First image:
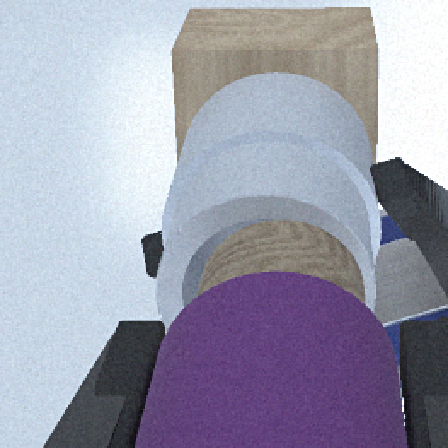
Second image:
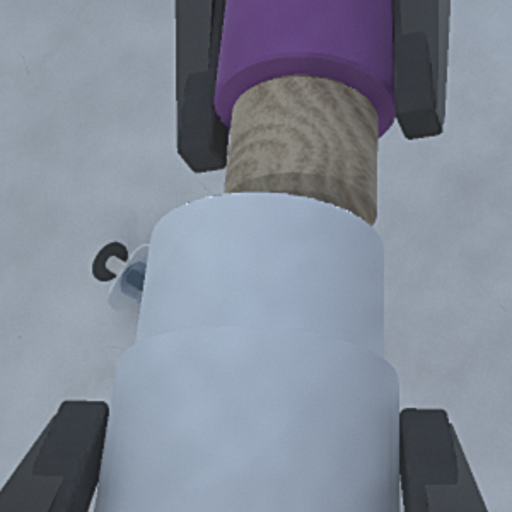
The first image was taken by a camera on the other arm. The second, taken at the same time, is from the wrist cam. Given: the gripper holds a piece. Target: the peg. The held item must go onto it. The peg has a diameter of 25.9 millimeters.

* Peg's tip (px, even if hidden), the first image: (282, 287)
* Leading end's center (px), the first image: (266, 294)
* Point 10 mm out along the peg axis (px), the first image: (284, 256)
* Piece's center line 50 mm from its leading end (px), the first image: (277, 167)
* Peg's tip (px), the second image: (299, 223)
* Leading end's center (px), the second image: (268, 248)
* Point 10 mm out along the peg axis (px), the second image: (295, 278)
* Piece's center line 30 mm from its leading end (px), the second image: (254, 440)
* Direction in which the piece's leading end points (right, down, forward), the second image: [0.03, -0.82, 0.57]
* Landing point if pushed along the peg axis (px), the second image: (271, 210)
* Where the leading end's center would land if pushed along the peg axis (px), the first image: (264, 317)
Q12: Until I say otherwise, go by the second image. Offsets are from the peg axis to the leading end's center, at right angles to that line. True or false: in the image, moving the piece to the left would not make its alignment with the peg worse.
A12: False
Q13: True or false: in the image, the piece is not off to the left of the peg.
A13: False
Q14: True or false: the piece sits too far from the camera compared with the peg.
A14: False
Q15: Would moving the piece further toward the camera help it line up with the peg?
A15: No
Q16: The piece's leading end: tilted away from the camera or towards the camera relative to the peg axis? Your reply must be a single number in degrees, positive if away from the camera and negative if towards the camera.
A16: -1
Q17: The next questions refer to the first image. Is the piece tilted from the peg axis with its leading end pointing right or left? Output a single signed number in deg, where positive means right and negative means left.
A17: 0
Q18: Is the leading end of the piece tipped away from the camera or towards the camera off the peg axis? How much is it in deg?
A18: Away, 1 degree
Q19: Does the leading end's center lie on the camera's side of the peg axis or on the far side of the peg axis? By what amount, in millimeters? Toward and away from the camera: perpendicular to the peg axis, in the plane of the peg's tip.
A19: Far side, 6 mm
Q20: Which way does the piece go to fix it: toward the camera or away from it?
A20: Toward the camera, 6 mm.
